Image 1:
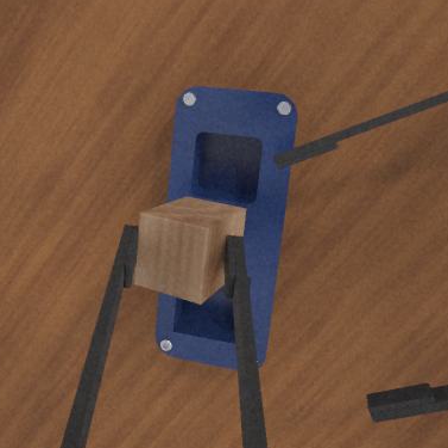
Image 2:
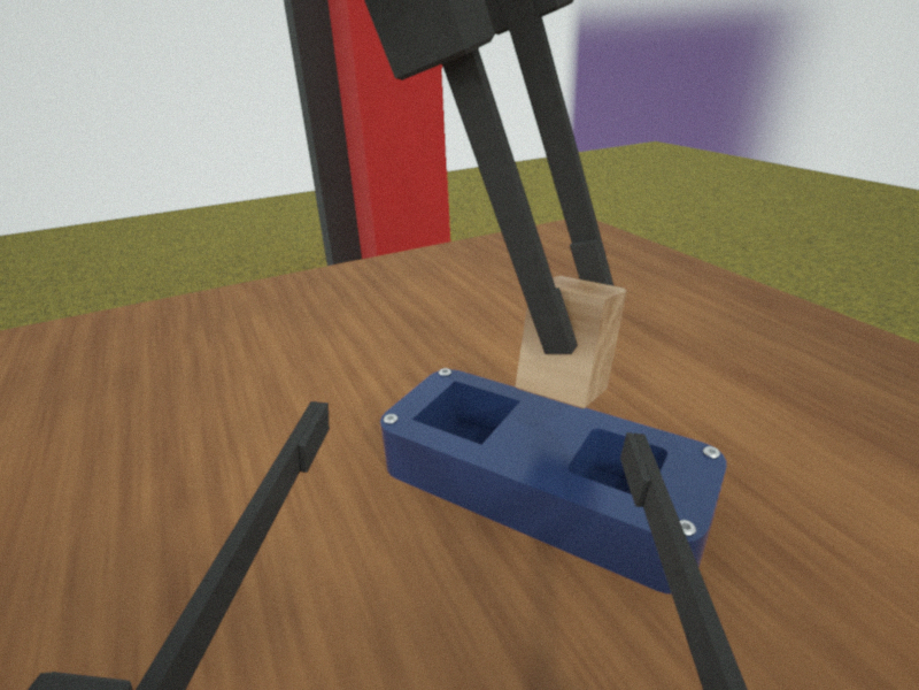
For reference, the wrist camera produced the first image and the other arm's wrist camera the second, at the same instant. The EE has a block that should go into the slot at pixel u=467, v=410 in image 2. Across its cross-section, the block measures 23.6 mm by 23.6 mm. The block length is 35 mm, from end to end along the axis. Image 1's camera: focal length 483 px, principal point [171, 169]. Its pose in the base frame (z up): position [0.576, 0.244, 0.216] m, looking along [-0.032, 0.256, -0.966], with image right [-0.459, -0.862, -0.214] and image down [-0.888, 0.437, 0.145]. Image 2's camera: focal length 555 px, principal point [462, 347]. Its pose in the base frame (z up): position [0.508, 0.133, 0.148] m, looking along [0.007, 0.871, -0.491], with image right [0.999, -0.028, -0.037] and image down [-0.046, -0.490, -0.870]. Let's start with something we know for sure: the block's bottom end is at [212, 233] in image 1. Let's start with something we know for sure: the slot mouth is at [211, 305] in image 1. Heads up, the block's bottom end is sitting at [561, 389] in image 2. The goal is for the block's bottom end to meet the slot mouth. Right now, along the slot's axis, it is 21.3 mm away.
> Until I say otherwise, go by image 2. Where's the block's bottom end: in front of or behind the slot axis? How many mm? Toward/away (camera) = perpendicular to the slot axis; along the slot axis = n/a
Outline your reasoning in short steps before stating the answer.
Image 2: leading end at [561, 389], slot at [467, 410]
Image 1: leading end at [212, 233], slot at [211, 305]
Let g be the gap along the axis, d the offset away from image 2's camera, and s the offset to the right in image 2
s ≈ 33.7 mm
In image 2 it looks 5.6 mm out along the axis: 0.81 g + 0.58 d - 0.06 s = 5.6
In image 1 it looks -7.4 mm across the axis (right is positive): -0.79 d - 0.61 s = -7.4
Solving: g = 21.3 mm, d = -16.7 mm
Final answer: 16.7 mm in front

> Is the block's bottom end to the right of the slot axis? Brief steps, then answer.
Leading end at [561, 389], slot at [467, 410]
Gap along the axis ≈ 21.3 mm
Pushed straight in, it lands at [558, 439]
Its miss has a component of 91.8 px to the right
Scale that way ≈ 2.73 px/mm
Offset = 91.8 / 2.73 = 33.6 mm
Final answer: yes

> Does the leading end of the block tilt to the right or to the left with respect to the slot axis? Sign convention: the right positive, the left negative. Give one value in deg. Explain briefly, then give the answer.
Leading end at [561, 389]
30 mm back along its center line: [577, 301]
If it were straight, that would be at [566, 308]
The difference has a component of 12.5 px to the right
At about 3.24 px/mm, that's 12.5 / 3.24 = 3.9 mm
Its rear end leans asin(3.9 / 30) = 7° that way, so its leading end points to the left
Final answer: -7

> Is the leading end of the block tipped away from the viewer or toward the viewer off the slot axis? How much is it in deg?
13° toward
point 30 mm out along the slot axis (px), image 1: [200, 339]
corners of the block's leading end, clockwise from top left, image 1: [188, 198], [245, 209], [237, 269], [182, 255]
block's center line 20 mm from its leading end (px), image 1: [189, 246]
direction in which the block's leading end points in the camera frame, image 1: [0.46, -0.10, 0.88]
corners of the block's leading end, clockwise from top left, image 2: [517, 388], [544, 372], [604, 390], [582, 408]
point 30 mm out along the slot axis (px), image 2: [464, 341]
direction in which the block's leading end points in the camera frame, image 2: [-0.11, 0.95, 0.29]
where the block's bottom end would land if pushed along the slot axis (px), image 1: [219, 219]
